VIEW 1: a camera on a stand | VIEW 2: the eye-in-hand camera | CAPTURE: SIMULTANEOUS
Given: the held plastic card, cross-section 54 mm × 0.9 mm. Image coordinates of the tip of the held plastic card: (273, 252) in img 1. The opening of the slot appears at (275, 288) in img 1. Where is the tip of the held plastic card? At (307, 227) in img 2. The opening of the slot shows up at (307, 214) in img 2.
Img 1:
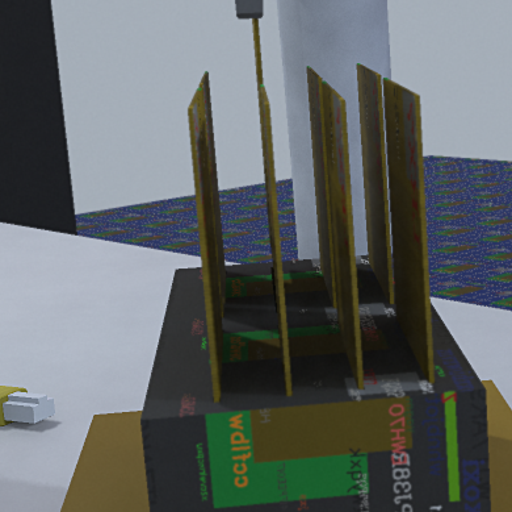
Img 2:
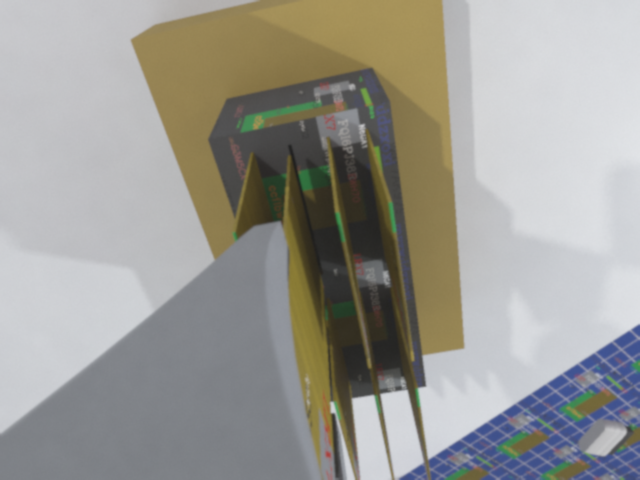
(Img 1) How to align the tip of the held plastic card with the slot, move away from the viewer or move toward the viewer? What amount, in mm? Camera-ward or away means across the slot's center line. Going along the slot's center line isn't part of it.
0.0 mm
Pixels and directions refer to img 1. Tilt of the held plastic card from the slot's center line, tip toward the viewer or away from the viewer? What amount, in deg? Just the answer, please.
0°
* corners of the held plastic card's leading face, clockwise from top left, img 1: (269, 235), (272, 235), (278, 273), (274, 273)
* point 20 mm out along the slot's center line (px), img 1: (269, 207)
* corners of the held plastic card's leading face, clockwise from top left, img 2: (288, 159), (291, 159), (323, 285), (320, 285)
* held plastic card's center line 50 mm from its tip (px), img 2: (308, 325)
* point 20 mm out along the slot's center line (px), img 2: (307, 244)
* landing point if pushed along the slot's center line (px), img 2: (307, 214)
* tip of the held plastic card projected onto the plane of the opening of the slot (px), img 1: (276, 288)
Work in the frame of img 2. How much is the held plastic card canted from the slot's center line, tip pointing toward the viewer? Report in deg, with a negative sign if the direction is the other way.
0
